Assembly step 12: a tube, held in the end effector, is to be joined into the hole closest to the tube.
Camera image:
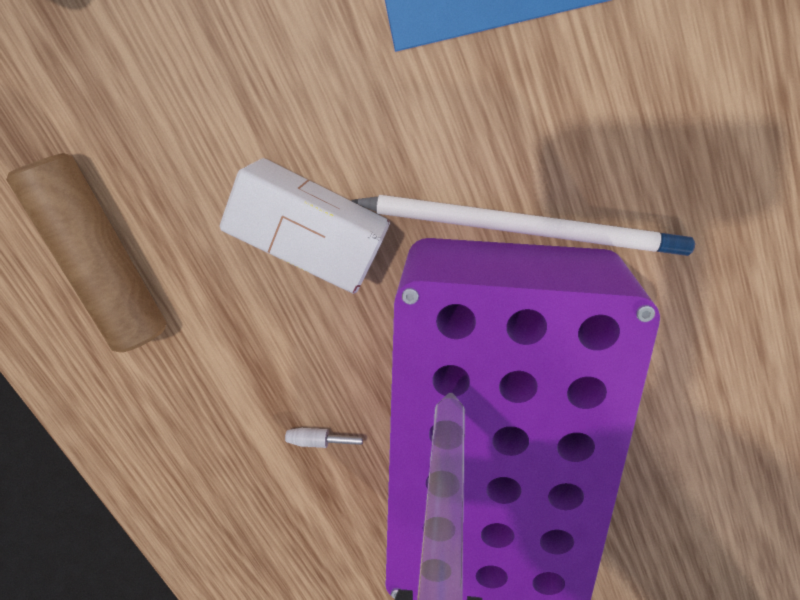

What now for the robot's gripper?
It's lined up and straight, so slide it straight in.
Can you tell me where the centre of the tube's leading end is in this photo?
(450, 395)
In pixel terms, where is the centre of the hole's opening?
(451, 381)
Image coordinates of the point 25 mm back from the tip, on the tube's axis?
(448, 441)
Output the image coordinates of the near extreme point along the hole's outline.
(451, 364)
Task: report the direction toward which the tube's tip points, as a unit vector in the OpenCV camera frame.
[0.11, -0.41, 0.91]
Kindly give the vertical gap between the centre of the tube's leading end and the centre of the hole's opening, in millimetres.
8
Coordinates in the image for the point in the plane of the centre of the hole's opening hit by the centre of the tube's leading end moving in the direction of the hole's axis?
(451, 383)
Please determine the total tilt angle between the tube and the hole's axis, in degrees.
0.3
